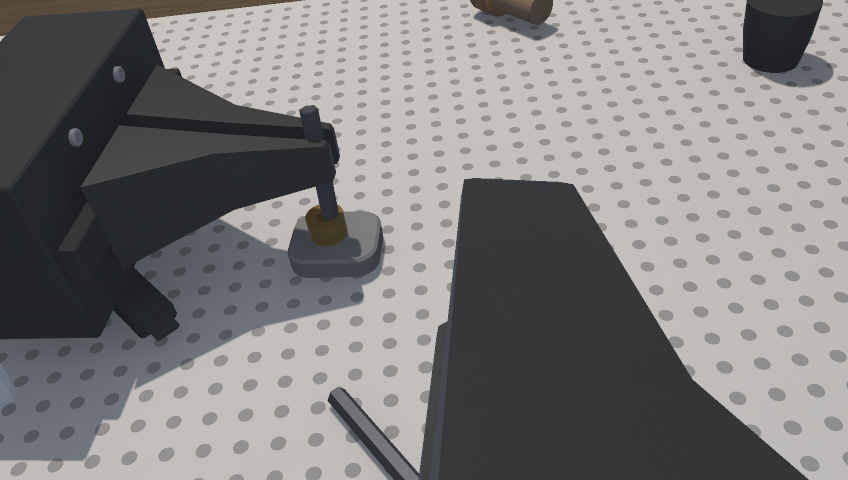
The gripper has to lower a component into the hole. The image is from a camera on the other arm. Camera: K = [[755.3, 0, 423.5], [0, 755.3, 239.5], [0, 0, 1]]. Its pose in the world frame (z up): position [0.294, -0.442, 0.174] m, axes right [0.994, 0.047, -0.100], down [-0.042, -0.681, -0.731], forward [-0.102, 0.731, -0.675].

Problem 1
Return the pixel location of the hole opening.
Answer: (324, 215)
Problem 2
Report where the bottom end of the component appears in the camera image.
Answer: (330, 215)
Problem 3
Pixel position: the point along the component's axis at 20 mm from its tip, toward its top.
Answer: (319, 163)
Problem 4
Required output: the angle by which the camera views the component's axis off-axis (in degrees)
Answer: 56°
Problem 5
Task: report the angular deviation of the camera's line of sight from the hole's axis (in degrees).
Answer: 51°
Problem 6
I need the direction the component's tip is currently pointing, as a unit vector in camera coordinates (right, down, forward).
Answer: [0.10, 0.80, 0.60]
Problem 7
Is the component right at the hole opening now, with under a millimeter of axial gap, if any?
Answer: yes
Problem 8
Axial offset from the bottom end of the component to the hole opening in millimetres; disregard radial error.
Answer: 0 mm
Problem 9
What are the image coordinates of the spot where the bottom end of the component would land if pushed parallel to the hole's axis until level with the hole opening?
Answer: (330, 216)
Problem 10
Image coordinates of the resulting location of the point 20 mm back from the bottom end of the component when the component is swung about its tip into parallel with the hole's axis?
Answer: (318, 166)
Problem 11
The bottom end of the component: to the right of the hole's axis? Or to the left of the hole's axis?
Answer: right
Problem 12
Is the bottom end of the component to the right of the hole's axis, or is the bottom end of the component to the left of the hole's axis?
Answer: right
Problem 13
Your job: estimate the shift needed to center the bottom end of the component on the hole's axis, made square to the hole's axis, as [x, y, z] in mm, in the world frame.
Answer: [-2.3, 0.8, 0.0]
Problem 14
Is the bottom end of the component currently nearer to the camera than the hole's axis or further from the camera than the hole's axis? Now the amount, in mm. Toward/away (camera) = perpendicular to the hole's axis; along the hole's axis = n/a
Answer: nearer, 1 mm
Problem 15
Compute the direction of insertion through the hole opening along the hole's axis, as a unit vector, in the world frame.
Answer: [0.00, 0.00, -1.00]
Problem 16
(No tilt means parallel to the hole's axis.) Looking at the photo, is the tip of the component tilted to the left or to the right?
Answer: To the left.
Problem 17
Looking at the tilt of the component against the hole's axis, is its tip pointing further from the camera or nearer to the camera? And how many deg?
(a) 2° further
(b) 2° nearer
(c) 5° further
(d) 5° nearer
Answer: d
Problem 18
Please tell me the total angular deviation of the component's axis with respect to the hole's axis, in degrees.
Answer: 6°
